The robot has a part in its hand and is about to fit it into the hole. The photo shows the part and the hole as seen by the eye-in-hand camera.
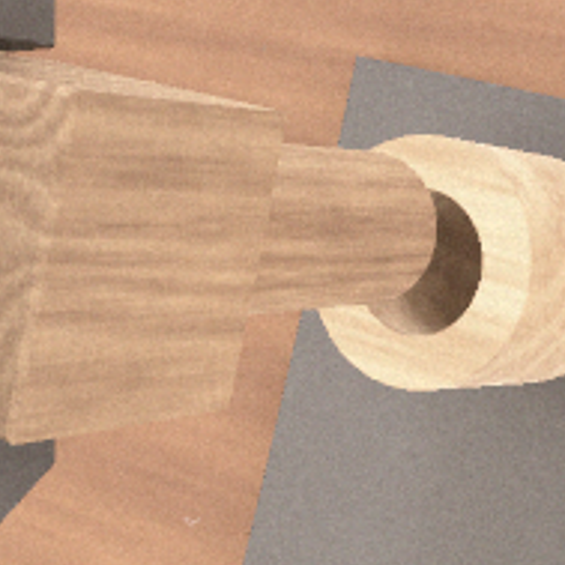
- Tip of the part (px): (367, 227)
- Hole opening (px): (417, 262)
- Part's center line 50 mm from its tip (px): (54, 228)
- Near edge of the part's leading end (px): (436, 231)
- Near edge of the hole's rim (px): (482, 267)
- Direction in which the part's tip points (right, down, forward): [0.62, 0.00, 0.79]
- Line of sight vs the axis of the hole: 30°
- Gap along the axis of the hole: 13.0 mm
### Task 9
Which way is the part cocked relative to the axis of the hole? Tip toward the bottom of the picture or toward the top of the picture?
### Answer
Up
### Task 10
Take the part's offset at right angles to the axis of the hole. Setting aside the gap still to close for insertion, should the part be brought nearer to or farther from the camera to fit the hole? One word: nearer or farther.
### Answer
farther
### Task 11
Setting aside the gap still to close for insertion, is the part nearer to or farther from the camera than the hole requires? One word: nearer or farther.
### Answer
nearer
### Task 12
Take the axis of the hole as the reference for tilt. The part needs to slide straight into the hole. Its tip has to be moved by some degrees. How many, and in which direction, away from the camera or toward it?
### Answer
5 degrees, toward the camera.
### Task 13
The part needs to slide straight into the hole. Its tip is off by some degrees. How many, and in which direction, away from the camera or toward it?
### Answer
5 degrees, away from the camera.
